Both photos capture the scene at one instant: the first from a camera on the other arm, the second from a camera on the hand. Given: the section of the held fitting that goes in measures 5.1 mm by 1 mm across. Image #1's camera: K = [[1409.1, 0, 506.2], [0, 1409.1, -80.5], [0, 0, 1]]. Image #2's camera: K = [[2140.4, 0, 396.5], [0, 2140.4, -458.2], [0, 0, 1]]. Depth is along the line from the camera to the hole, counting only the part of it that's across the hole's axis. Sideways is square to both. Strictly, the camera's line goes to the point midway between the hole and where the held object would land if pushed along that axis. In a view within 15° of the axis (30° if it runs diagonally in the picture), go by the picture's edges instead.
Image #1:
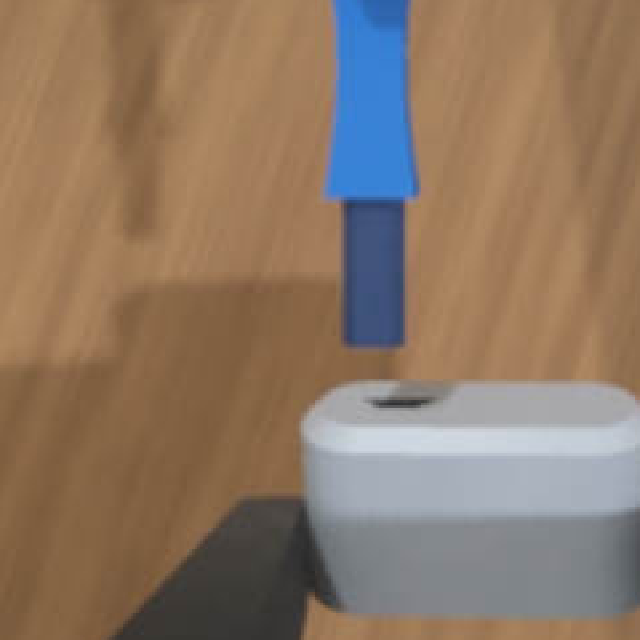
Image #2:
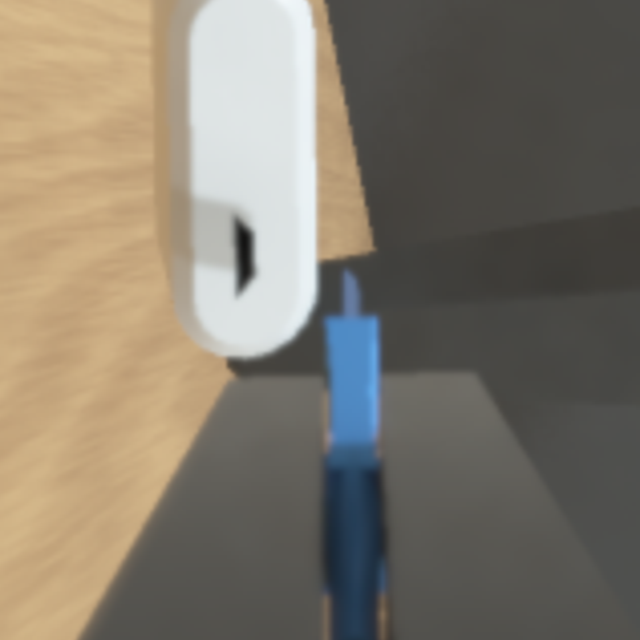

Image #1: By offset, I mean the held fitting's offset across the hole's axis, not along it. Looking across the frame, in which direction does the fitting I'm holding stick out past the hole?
To the left.
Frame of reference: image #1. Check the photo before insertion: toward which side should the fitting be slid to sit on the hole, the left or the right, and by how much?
The right, 1.9 mm
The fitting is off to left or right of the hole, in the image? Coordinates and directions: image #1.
Left
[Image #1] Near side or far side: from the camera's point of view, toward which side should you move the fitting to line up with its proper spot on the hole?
Far side
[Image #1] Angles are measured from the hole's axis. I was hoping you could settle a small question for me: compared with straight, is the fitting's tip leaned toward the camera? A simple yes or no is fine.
Yes
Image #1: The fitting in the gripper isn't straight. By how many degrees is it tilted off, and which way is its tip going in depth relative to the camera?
10°, tip toward the camera
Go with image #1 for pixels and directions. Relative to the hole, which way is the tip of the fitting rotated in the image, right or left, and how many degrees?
Left, 2 degrees
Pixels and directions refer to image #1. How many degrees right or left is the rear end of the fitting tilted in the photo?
2° right.
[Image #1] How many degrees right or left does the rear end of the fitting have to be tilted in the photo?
2° left.
